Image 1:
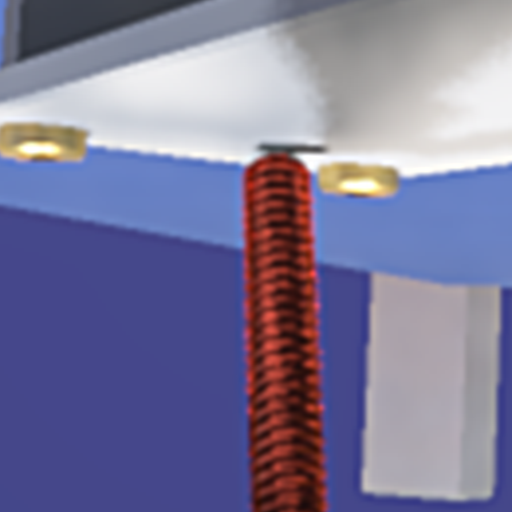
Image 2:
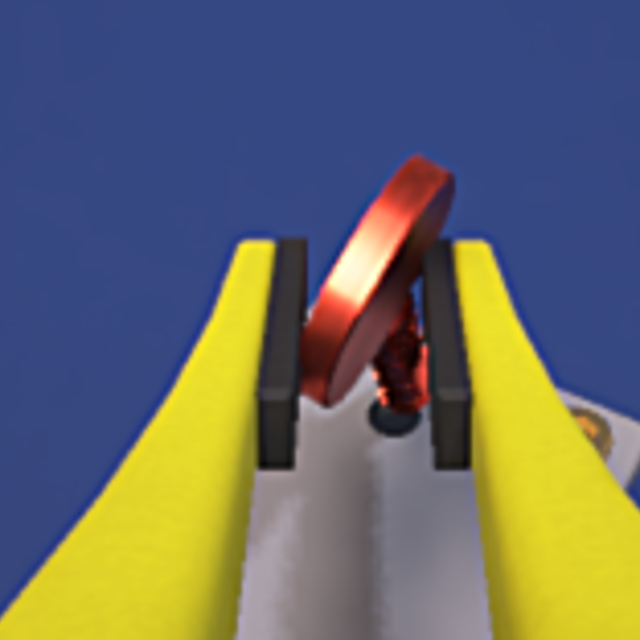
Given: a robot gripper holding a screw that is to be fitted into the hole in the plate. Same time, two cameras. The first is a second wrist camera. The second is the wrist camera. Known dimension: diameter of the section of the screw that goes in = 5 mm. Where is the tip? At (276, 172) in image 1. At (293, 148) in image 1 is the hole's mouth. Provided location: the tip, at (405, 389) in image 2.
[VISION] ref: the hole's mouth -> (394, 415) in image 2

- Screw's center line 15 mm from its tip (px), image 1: (283, 353)
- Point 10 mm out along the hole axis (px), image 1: (285, 291)
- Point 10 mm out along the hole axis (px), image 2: (395, 338)
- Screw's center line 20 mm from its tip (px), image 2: (393, 342)
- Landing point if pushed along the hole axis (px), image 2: (405, 401)
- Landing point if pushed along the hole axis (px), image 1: (277, 150)

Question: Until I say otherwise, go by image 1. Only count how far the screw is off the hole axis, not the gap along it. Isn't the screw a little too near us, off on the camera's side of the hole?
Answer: No

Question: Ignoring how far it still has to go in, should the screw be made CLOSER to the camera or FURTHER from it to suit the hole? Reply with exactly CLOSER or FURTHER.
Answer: CLOSER

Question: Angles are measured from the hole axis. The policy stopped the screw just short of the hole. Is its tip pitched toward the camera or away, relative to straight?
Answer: Its tip is pitched away from the camera.

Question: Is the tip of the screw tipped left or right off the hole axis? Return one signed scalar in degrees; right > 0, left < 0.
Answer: -4
